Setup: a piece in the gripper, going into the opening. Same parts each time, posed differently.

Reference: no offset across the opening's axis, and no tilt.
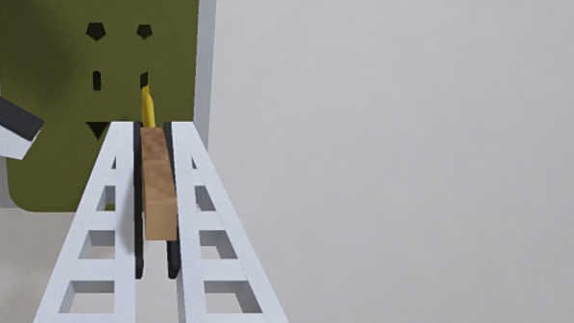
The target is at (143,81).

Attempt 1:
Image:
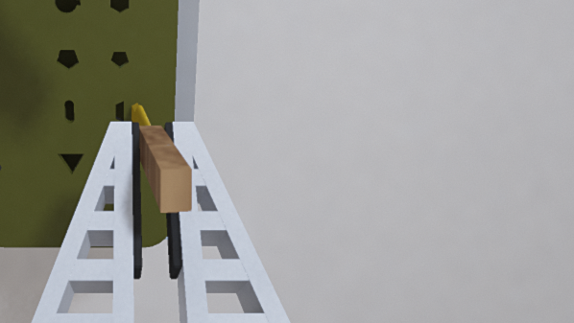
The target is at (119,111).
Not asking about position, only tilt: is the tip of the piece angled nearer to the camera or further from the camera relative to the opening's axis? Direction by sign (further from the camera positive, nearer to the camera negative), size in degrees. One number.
10
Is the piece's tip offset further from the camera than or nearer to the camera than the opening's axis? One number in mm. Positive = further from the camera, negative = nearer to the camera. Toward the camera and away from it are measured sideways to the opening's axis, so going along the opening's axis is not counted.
0
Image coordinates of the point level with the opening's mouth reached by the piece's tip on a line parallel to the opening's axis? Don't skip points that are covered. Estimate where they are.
(134,111)

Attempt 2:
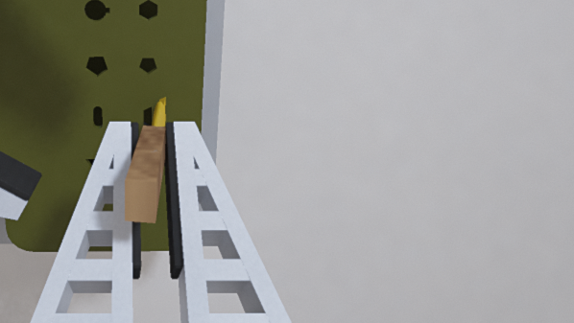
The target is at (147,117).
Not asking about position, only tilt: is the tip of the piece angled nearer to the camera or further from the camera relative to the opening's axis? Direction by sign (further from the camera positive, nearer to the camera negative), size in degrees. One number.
8
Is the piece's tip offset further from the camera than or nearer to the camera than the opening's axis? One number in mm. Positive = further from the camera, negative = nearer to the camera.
-3
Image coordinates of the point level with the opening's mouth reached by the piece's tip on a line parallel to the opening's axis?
(161,104)

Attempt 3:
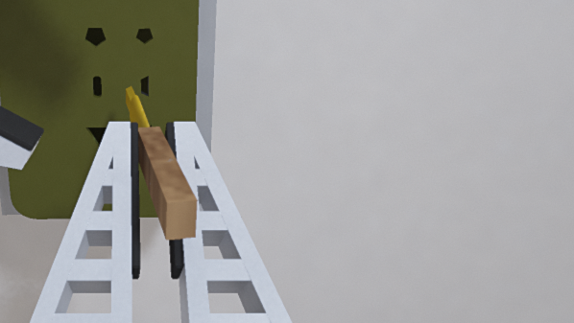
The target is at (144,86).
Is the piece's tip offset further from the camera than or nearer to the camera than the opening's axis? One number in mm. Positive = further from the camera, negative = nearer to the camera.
-1
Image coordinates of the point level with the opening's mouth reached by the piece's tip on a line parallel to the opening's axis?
(128,84)
